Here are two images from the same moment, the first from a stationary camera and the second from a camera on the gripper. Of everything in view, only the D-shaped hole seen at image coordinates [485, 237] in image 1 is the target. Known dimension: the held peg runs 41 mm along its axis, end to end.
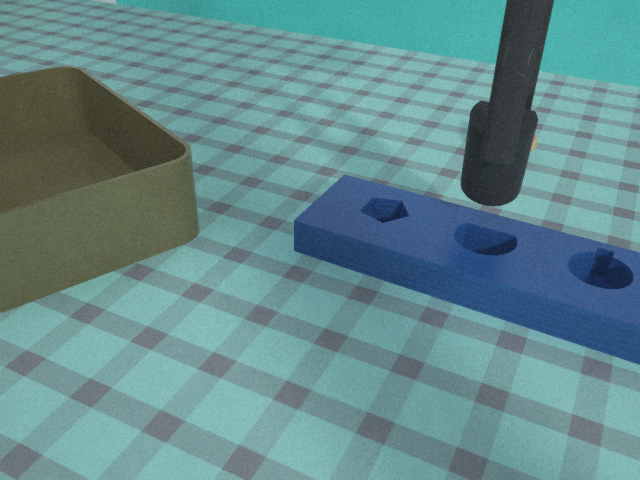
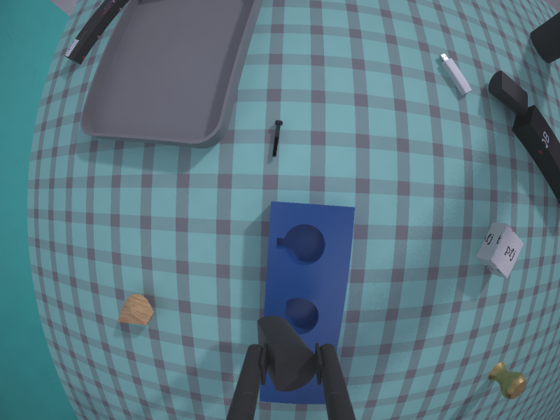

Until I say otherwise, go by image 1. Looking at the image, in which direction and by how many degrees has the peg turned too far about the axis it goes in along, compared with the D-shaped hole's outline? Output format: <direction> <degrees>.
counterclockwise 4.8

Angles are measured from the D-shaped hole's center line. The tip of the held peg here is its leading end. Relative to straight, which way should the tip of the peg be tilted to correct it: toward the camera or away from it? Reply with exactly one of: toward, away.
toward

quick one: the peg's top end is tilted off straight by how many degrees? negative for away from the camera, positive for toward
+18.6°

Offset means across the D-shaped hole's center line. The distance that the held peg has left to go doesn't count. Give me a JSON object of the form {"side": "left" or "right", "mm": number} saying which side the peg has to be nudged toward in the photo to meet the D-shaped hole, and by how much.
{"side": "right", "mm": 2.4}

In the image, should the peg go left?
No

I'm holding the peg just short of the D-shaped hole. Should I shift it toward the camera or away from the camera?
I should shift it toward the camera.

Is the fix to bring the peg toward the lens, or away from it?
Toward the lens, 17.6 mm.

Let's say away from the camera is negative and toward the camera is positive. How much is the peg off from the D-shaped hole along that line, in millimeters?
-17.6 mm
